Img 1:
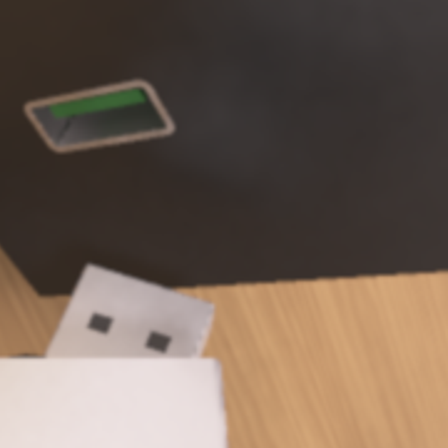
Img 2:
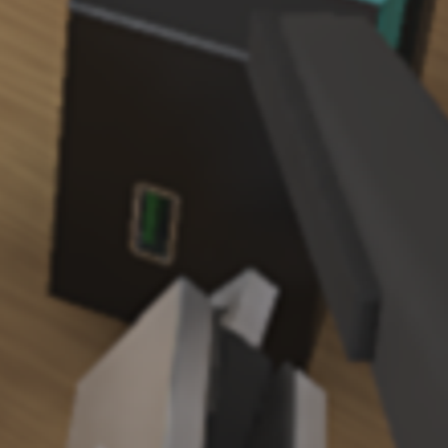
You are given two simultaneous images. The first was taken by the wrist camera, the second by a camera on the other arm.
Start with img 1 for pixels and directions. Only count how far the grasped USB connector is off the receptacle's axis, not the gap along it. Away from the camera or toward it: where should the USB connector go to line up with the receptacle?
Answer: Toward it

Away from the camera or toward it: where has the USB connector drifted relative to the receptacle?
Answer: Away from it

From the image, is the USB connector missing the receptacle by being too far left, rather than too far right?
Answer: No

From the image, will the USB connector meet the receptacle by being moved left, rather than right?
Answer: Yes

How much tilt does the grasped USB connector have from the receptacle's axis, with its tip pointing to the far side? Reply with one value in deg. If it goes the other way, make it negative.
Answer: 0

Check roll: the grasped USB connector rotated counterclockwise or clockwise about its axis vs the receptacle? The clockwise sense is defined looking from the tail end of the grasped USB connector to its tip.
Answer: Clockwise

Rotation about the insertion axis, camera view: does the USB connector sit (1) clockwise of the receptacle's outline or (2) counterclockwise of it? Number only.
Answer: 1
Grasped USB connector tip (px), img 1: [149, 296]
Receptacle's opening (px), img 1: [97, 118]
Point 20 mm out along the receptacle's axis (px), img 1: [6, 293]
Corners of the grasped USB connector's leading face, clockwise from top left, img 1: [87, 262], [216, 302], [210, 330], [87, 291]
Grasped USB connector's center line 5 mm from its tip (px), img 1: [130, 340]
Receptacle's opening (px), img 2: [154, 224]
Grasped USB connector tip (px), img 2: [237, 297]
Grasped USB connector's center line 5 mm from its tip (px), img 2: [227, 326]
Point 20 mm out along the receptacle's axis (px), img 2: [108, 335]
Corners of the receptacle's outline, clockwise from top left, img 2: [140, 186], [174, 197], [167, 260], [134, 249]
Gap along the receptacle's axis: 8.6 mm
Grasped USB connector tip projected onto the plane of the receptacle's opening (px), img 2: [254, 249]
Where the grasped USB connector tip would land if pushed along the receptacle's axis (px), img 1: [179, 226]

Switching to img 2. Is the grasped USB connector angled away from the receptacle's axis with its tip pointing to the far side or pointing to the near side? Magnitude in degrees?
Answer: 0°

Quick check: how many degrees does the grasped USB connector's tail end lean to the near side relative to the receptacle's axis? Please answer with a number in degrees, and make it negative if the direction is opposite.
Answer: 0
